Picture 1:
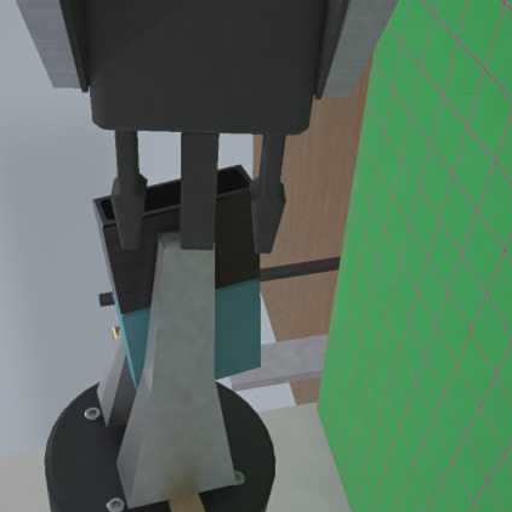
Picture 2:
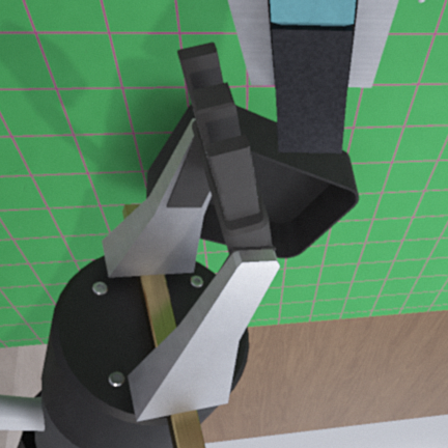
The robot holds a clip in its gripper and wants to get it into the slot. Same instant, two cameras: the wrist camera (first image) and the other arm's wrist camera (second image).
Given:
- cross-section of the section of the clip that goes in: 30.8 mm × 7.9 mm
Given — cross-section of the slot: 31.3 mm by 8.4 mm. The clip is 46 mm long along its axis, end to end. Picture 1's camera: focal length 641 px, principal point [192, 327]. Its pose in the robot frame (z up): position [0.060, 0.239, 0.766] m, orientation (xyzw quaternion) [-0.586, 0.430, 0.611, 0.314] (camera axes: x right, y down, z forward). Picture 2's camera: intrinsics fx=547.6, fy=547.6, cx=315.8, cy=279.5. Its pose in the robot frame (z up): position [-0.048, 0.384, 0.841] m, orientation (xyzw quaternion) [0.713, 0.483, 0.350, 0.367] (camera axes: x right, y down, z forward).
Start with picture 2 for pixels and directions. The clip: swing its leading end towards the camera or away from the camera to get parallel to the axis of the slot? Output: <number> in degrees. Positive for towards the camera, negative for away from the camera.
-6
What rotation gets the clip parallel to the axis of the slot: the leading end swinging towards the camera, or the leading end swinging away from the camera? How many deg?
Away, 6 degrees
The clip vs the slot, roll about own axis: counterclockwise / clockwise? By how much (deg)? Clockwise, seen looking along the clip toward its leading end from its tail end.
Clockwise, 19 degrees
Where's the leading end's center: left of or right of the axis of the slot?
Left
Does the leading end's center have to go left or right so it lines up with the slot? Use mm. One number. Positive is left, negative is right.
-19.3
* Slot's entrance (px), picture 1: [174, 193]
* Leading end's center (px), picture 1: [197, 239]
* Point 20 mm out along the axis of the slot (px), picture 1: [164, 103]
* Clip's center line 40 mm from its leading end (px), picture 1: [203, 13]
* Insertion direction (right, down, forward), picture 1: [0.08, 0.71, 0.70]
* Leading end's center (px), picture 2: [211, 96]
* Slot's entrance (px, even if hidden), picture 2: [311, 87]
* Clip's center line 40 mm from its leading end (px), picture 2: [236, 205]
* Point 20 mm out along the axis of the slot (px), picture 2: [310, 159]
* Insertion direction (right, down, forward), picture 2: [0.02, -0.50, -0.87]
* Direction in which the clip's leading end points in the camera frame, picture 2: [0.01, -0.40, -0.91]
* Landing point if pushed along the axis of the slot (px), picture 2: [210, 89]
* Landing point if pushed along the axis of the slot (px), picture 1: [197, 246]
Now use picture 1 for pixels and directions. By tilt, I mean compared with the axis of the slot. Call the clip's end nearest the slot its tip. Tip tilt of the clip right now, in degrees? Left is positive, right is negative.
+6°
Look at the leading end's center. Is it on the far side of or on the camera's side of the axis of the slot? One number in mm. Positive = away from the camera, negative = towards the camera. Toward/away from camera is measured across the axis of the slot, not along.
-19.0
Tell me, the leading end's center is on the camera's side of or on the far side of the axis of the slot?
Camera's side
